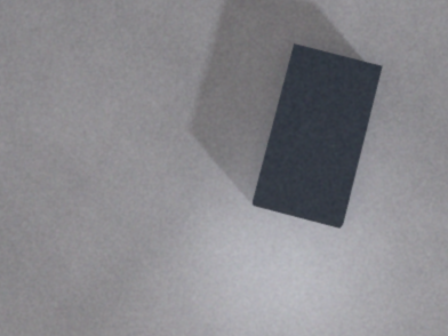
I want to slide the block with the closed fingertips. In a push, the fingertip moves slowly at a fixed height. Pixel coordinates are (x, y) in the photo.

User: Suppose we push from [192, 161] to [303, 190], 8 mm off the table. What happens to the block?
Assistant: It slides, and turns counterclockwise by about 40° (seen from above).
